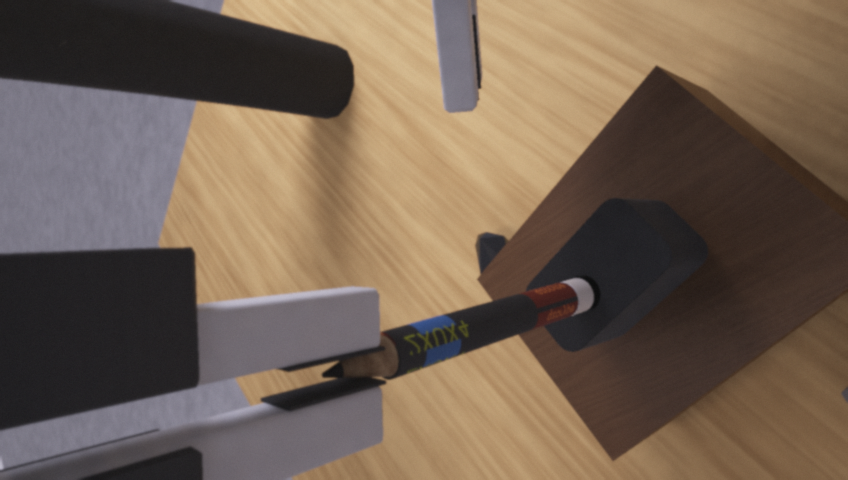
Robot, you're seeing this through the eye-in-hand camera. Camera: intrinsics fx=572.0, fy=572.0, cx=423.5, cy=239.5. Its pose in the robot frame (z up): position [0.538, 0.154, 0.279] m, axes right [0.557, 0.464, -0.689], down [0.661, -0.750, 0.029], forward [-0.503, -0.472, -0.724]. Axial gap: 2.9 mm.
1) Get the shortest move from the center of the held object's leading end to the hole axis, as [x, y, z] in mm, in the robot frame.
[-0.3, -0.1, 0.0]

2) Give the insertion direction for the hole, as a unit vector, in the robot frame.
[0.00, 0.00, -1.00]

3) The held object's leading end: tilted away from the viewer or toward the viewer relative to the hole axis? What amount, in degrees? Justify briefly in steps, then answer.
Leading end at [579, 294]
50 mm back along its center line: [487, 323]
If it were straight, that would be at [494, 311]
The difference has a component of 9.5 px away from the viewer
At about 2.75 px/mm, that's 9.5 / 2.75 = 3.5 mm
Its rear end leans asin(3.5 / 50) = 4° that way, so its leading end points toward the viewer
Answer: Toward, 4°

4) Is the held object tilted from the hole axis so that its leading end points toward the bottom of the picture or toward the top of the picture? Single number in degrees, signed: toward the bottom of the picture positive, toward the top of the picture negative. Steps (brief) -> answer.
Leading end at [579, 294]
50 mm back along its center line: [487, 323]
If it were straight, that would be at [494, 311]
The difference has a component of 10.5 px toward the bottom of the picture
At about 3.51 px/mm, that's 10.5 / 3.51 = 3.0 mm
Its rear end leans asin(3.0 / 50) = 3° that way, so its leading end points toward the top of the picture
Answer: -3

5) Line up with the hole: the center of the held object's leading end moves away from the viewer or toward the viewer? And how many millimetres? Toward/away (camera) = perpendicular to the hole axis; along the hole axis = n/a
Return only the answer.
Away, 0.2 mm
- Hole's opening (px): [583, 293]
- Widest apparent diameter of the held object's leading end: 28 px
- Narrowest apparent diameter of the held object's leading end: 24 px
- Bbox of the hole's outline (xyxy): [566, 275, 600, 311]
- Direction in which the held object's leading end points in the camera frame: [0.72, -0.10, 0.68]
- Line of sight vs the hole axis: 29°
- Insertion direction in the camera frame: [0.69, -0.03, 0.72]
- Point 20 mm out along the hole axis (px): [553, 299]
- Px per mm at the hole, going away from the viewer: 2.6
